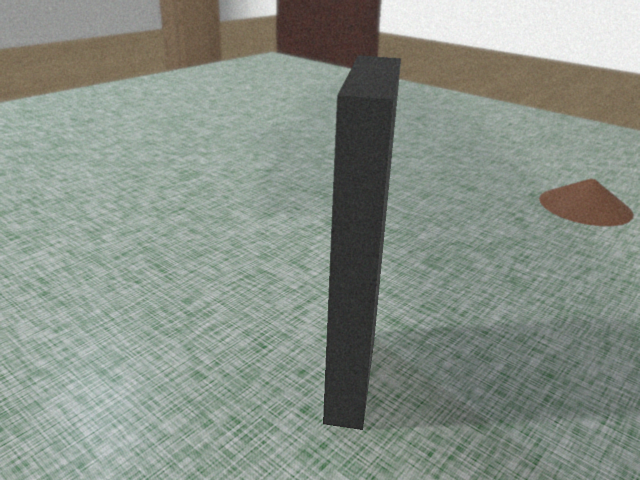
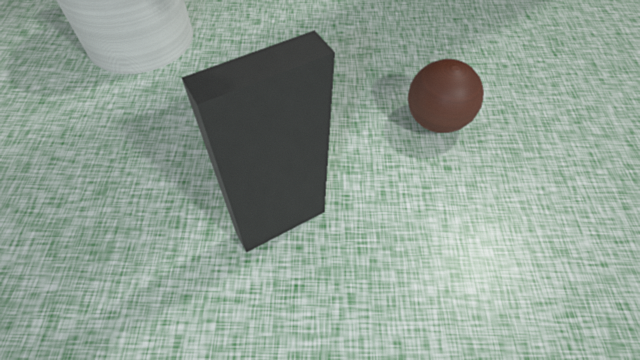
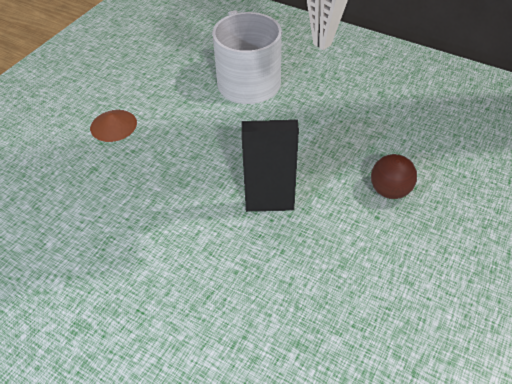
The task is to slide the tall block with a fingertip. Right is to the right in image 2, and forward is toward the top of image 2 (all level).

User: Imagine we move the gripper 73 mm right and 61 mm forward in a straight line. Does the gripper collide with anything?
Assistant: No.
